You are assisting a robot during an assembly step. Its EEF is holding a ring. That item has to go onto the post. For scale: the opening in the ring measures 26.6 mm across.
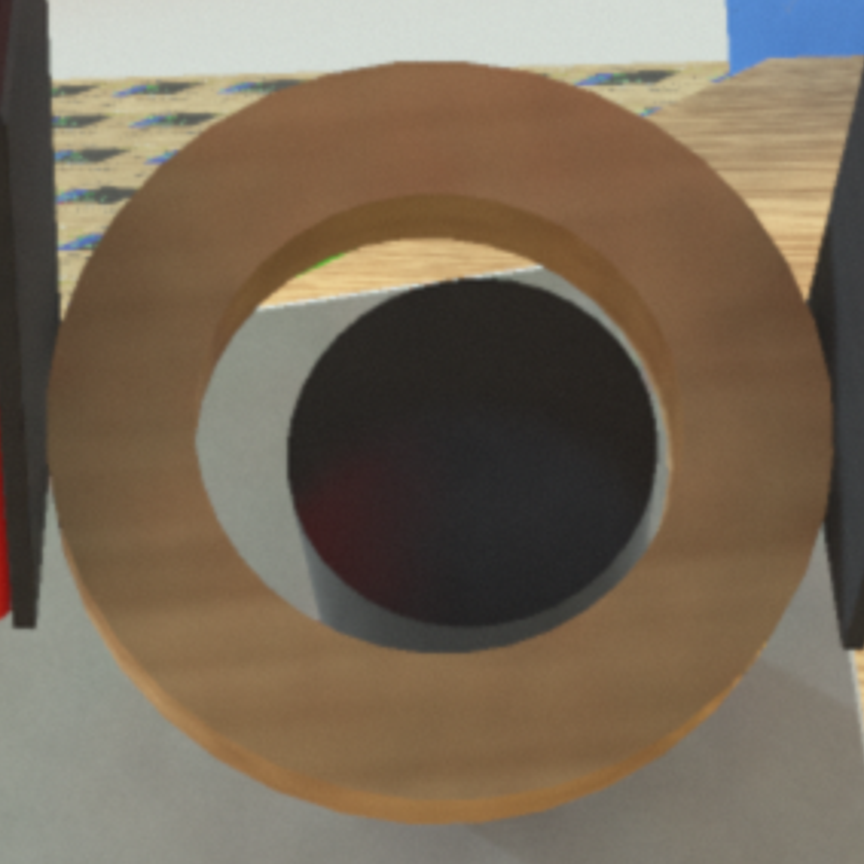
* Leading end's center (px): x=431, y=457
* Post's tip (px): x=470, y=450
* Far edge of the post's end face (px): x=457, y=278
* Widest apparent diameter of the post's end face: 373 px
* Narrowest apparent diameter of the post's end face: 346 px
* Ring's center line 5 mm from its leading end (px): x=439, y=421
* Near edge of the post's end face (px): x=483, y=626
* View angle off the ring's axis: 23.3°
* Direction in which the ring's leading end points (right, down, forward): [0.00, 0.19, 0.98]
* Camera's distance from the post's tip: 16.3 cm
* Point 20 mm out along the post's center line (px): x=462, y=302
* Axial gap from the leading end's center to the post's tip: 10.3 mm
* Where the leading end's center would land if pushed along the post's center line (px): x=437, y=524
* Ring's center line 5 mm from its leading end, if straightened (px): x=428, y=422
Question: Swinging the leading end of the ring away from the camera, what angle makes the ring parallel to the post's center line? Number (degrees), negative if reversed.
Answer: 0.2
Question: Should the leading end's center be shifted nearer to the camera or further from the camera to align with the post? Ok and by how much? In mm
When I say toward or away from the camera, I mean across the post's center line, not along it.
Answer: Further, 4.5 mm
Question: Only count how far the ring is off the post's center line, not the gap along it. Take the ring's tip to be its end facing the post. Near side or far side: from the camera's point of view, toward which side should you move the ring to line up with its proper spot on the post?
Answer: Far side
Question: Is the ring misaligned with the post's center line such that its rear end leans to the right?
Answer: Yes
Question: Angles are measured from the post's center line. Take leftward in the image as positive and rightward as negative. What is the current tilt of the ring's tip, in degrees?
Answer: 6.8°
